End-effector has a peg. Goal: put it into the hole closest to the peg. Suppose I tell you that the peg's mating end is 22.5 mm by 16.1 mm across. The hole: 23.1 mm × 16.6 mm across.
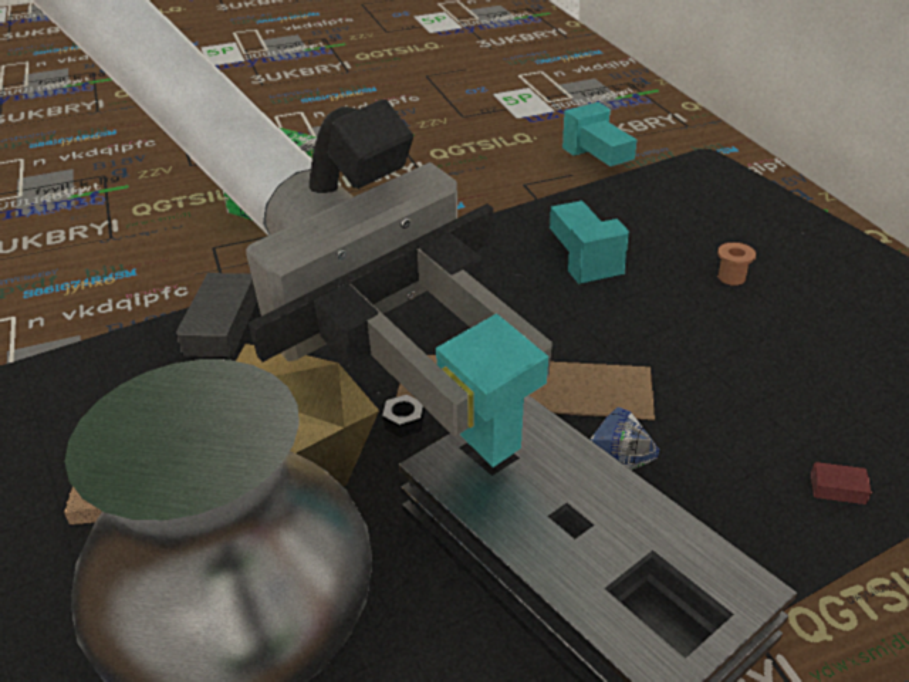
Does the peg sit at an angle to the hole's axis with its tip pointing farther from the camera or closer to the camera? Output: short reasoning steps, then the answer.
If it were straight, the peg would be seen about 45° from end-on
It's seen about 38° from end-on
Its top leans 45 - 38 = 7° closer to the camera, so its tip points farther from the camera
So: farther
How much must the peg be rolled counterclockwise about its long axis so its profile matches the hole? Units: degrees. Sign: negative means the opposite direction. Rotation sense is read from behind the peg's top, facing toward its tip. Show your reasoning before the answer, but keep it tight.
Across its tip, its midline runs from (476, 450) to (504, 432)
Matched to the hole, that would run from (476, 451) to (504, 432)
So it's rolled about 1° clockwise
So: 1
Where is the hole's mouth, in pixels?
(489, 452)
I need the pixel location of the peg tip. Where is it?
(490, 441)
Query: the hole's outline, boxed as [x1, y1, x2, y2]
[458, 430, 520, 476]
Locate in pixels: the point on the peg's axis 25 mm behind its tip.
(491, 404)
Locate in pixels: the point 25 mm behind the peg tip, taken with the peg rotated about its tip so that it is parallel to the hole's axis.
(490, 399)
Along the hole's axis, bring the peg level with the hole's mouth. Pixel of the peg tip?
(490, 457)
